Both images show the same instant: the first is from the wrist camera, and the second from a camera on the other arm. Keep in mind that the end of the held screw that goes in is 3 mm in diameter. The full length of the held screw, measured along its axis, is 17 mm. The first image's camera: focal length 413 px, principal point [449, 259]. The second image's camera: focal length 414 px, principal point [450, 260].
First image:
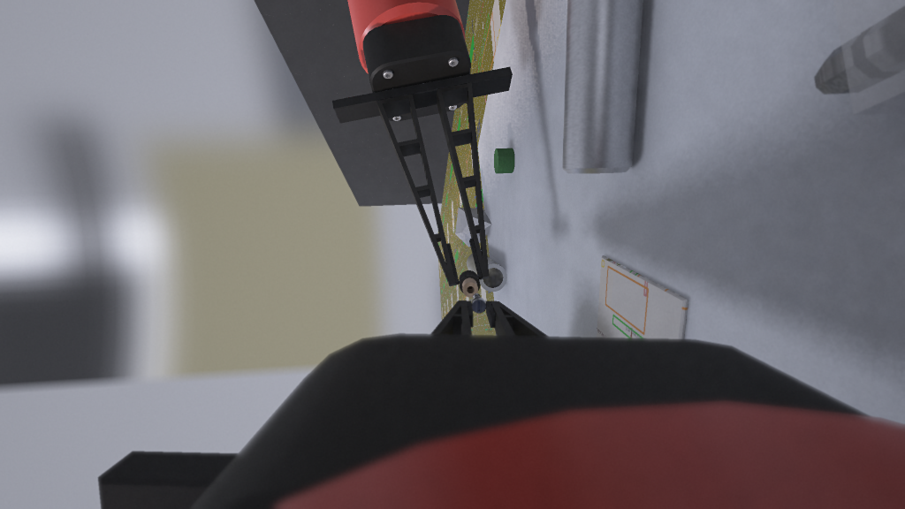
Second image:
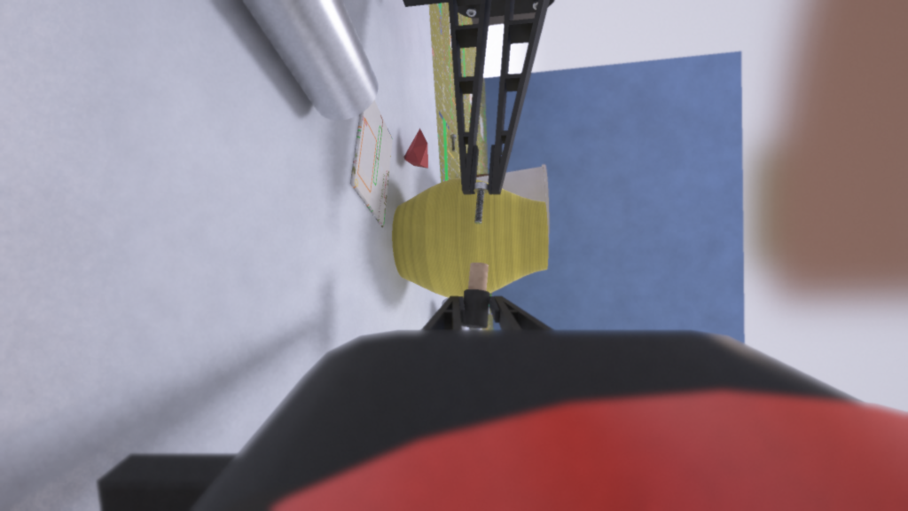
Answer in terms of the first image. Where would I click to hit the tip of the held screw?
[476, 296]
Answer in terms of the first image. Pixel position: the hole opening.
[470, 289]
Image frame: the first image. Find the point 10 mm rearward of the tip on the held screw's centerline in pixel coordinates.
[478, 302]
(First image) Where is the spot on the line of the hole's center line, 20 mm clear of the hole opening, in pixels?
[472, 300]
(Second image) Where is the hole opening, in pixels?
[479, 264]
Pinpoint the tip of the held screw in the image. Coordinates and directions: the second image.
[478, 222]
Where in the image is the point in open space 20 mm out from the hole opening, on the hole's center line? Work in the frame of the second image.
[483, 216]
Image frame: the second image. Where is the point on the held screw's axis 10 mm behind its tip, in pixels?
[480, 199]
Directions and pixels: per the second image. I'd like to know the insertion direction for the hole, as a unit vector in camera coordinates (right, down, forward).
[-0.10, 0.96, -0.25]
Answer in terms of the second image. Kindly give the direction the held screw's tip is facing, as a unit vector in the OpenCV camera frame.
[-0.10, 0.97, -0.24]
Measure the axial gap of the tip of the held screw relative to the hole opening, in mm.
17
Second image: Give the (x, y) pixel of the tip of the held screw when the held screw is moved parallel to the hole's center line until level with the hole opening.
[474, 264]
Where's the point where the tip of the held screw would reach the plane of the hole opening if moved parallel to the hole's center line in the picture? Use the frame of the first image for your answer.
[474, 288]
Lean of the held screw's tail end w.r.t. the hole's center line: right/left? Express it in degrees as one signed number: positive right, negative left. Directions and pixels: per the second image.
0
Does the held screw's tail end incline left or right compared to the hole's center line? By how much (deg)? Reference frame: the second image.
0°
